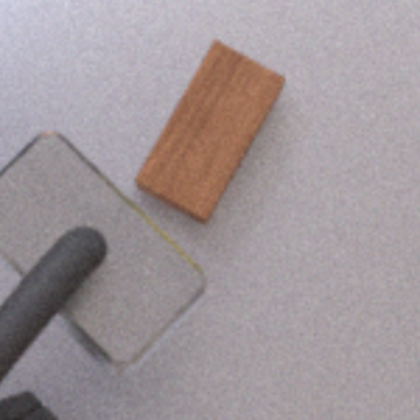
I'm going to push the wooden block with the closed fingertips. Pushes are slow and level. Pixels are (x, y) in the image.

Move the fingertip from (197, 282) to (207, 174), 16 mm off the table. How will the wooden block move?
It slides along with almost no turn.
